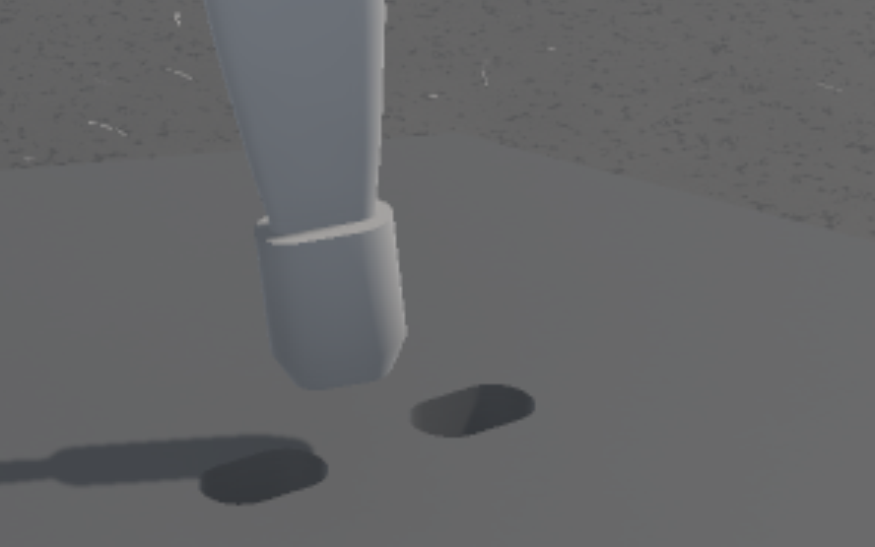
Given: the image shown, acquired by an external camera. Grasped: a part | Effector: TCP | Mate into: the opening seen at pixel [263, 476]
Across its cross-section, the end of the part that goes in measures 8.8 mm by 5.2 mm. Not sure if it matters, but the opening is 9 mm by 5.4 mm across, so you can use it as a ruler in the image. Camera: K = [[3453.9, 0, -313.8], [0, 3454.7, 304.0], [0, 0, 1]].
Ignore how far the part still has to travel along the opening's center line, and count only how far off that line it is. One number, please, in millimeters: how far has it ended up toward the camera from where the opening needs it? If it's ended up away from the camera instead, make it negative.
-4.1 mm
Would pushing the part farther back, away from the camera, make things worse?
Yes
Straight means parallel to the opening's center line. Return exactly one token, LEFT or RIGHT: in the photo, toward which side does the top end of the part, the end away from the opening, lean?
LEFT
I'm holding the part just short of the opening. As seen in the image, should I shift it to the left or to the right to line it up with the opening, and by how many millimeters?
To the left, 4.9 mm
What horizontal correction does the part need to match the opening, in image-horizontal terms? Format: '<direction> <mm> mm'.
left 4.9 mm
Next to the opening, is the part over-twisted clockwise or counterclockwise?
clockwise
